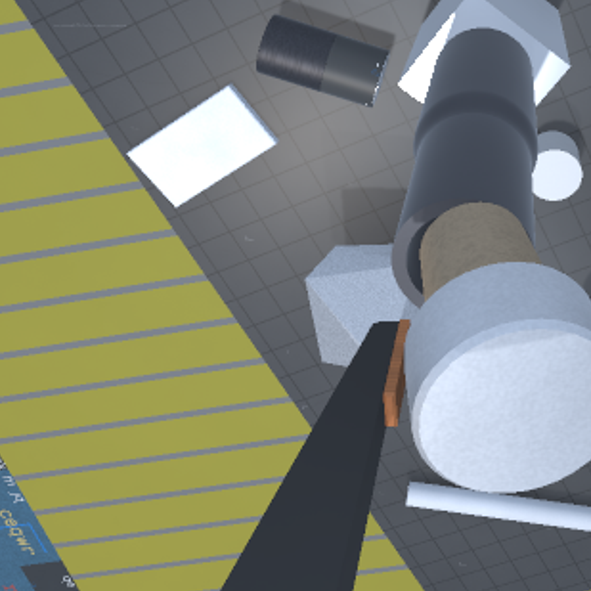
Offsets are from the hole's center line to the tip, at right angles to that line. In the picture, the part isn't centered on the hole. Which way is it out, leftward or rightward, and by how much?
Rightward, 1.8 mm
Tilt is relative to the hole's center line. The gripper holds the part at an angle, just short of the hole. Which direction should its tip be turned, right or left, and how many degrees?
Right, 12 degrees
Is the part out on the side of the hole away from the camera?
No
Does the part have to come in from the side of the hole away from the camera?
No
